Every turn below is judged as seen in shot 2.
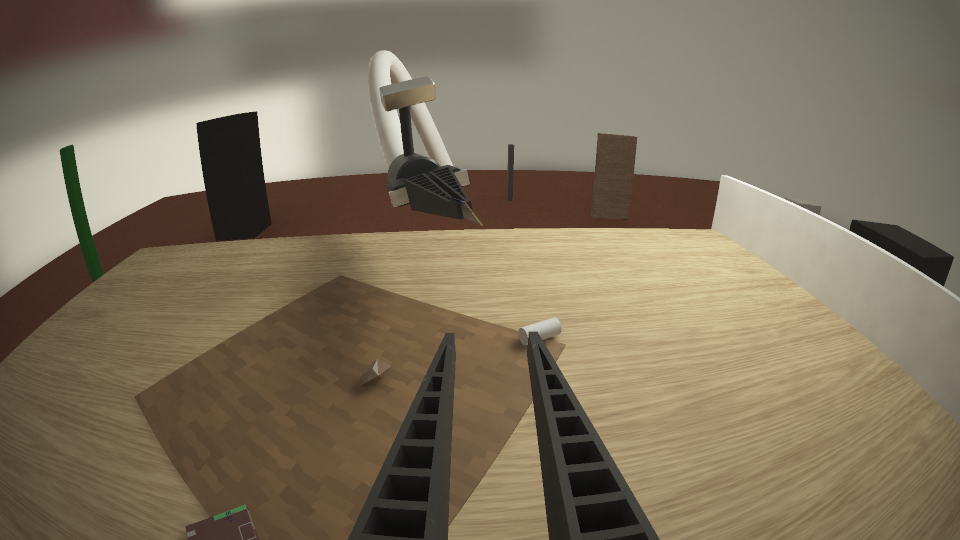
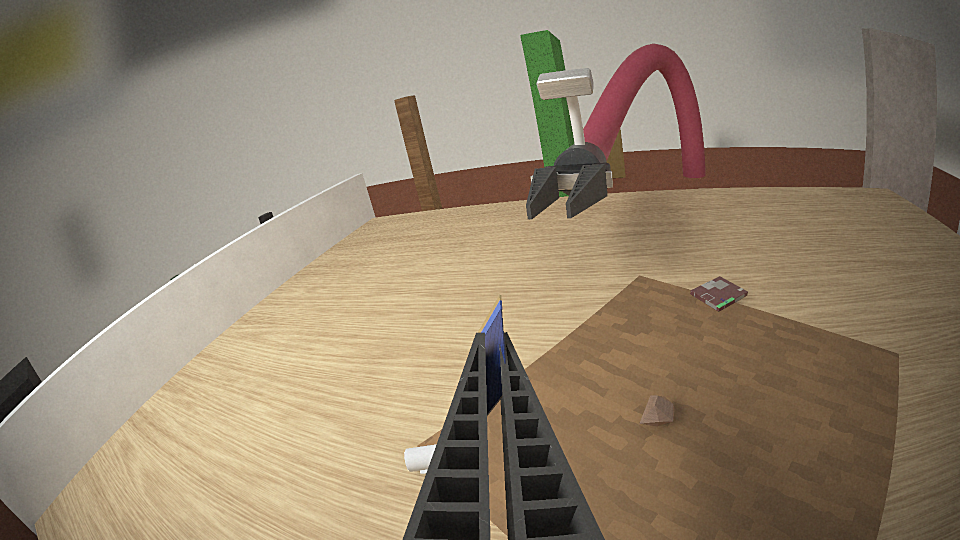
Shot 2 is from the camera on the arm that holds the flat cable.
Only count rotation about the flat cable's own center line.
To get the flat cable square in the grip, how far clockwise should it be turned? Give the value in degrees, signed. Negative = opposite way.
-23.5
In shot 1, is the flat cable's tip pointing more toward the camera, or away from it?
Toward
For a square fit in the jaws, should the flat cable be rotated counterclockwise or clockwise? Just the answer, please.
Counterclockwise
